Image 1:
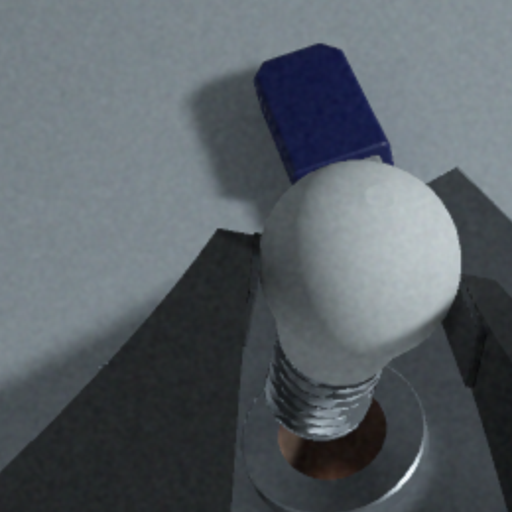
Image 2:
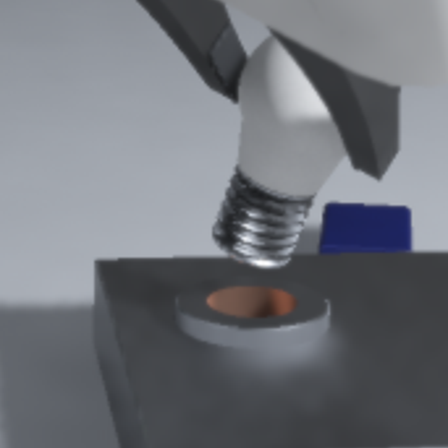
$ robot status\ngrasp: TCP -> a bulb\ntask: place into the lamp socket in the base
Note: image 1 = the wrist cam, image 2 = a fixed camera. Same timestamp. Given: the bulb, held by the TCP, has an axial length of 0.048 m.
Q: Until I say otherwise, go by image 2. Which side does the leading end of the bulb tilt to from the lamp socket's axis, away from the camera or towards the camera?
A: Away

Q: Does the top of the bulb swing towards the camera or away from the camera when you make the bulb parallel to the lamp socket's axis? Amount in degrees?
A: Away, 8.8°

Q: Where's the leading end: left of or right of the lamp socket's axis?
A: Left

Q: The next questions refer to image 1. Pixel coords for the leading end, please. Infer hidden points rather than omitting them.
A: [315, 395]

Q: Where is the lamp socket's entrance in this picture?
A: [332, 430]

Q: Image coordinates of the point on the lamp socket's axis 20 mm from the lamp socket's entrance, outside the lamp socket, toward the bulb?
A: [311, 361]

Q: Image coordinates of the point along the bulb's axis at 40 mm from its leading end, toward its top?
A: [367, 237]

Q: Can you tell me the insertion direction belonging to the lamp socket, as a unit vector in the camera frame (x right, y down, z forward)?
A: [0.17, 0.66, 0.73]

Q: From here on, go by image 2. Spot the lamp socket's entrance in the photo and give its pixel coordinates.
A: [252, 301]

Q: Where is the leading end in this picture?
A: [249, 246]

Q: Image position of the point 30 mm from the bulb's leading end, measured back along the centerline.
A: [301, 116]

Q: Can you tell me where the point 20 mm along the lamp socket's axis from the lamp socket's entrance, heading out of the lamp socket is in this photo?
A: [256, 206]

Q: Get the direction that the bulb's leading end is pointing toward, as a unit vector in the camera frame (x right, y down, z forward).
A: [-0.34, 0.86, 0.38]

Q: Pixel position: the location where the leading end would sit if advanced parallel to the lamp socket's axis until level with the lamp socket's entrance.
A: [247, 302]

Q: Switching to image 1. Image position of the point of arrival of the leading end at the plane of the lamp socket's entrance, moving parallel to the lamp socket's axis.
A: [327, 435]
